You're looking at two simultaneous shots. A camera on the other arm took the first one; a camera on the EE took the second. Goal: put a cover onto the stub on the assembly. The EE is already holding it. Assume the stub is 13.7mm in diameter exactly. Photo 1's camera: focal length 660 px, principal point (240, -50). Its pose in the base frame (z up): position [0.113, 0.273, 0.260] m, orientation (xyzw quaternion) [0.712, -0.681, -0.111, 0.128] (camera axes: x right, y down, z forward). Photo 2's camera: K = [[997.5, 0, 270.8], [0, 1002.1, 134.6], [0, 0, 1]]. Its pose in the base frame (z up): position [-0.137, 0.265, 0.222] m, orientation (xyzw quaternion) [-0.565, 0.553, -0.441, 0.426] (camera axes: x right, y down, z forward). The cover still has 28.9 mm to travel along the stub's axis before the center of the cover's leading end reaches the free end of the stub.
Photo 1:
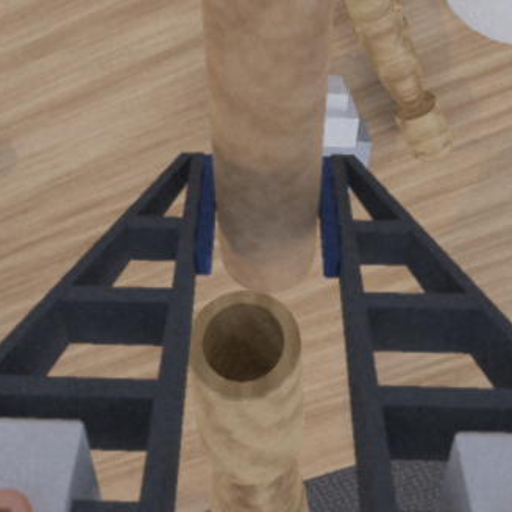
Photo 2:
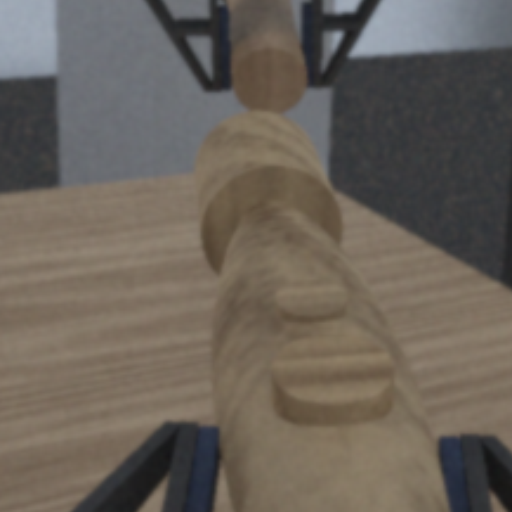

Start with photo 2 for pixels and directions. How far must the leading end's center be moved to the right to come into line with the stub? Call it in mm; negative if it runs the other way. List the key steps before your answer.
Leading end at (256, 168), stub at (270, 82)
Gap along the axis ≈ 28.9 mm
Pushed straight on, it lands at (248, 84)
Its miss has a component of 22.0 px to the left
Scale that way ≈ 5.48 px/mm
Offset = 22.0 / 5.48 = 4.0 mm
So: +4.0

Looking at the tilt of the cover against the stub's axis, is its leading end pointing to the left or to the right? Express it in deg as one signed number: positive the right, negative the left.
-4

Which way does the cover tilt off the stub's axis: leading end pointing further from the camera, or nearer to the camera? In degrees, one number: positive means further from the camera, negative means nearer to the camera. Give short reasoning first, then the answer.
If it were straight, the cover would be seen about 32° from end-on
It's seen about 22° from end-on
Its tail end leans 32 - 22 = 10° nearer to the camera, so its leading end points further from the camera
So: +10
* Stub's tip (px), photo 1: (267, 245)
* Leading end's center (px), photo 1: (243, 340)
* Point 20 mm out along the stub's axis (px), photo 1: (267, 316)
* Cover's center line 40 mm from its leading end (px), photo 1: (256, 476)
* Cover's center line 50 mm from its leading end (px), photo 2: (298, 337)
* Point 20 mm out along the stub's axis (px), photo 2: (277, 137)
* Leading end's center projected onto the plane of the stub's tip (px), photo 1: (239, 243)

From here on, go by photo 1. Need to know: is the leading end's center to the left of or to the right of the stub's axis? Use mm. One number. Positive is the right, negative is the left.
-4.0

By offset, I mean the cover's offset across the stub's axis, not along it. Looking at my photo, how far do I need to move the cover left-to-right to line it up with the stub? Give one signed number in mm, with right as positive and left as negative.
+4.0 mm
